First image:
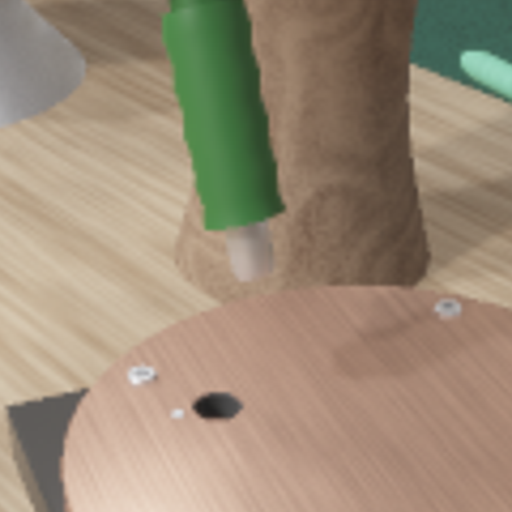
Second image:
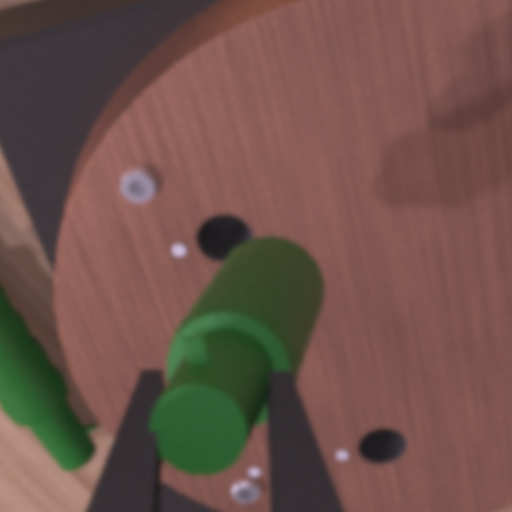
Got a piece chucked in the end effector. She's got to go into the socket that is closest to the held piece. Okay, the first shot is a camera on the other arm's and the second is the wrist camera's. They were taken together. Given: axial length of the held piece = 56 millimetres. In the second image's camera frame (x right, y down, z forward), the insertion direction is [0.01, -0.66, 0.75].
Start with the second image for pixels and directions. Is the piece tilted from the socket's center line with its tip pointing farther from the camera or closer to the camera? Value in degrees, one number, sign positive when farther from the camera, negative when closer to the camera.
+19
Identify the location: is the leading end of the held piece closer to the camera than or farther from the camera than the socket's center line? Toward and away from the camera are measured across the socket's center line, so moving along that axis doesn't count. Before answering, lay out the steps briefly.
The second image: tip at (280, 271), socket at (224, 238)
The first image: tip at (256, 276), socket at (217, 406)
Let g be the gap along the axis, d the offset away from the second image's camera, and s the offset to the right in the second image
s ≈ 7.7 mm
In the second image it looks 4.3 mm out along the axis: 0.53 g + 0.85 d - 0.04 s = 4.3
In the first image it looks 21.1 mm out along the axis: 0.82 g - 0.57 d + 0.08 s = 21.1
Solving: g = 20.1 mm, d = -7.1 mm
So: closer
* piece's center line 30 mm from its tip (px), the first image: (216, 81)
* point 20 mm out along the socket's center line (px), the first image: (215, 302)
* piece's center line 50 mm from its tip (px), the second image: (210, 407)
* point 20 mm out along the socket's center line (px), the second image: (224, 316)
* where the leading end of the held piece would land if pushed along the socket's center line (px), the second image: (274, 194)
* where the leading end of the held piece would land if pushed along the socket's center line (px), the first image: (254, 379)
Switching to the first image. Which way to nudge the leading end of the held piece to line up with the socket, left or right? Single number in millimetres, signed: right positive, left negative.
-6.5
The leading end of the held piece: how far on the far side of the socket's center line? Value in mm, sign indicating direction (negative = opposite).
+8.2
